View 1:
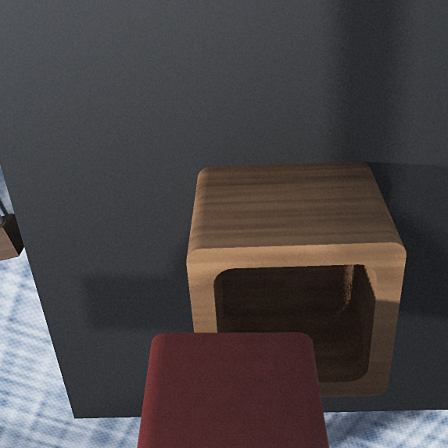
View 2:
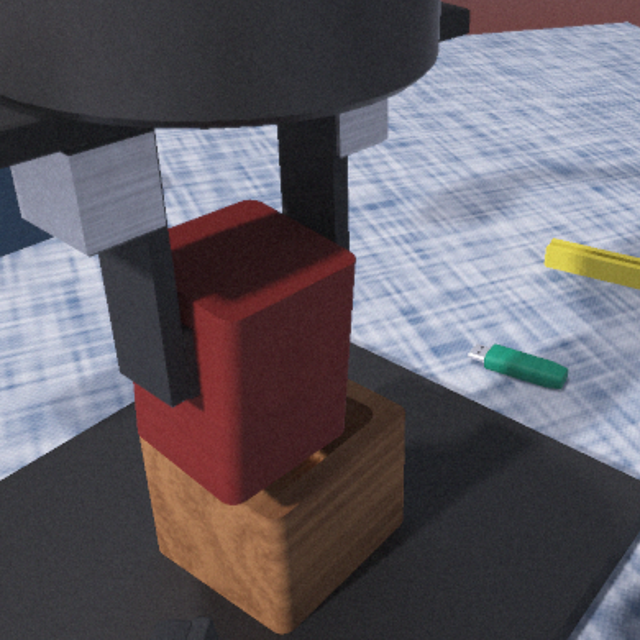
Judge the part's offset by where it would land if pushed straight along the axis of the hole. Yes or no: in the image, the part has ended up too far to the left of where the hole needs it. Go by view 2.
Yes
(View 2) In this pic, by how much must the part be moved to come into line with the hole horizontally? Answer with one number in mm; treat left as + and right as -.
-8 mm
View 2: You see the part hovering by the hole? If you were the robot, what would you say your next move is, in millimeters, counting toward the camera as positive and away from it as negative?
-14 mm
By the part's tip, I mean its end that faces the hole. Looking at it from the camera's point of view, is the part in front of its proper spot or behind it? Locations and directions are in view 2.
front
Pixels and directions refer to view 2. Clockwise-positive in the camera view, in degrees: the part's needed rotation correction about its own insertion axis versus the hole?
-3.0°
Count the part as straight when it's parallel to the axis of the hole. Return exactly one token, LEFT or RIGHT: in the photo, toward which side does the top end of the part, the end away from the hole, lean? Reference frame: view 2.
RIGHT
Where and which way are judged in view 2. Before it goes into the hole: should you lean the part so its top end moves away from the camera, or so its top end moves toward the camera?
away
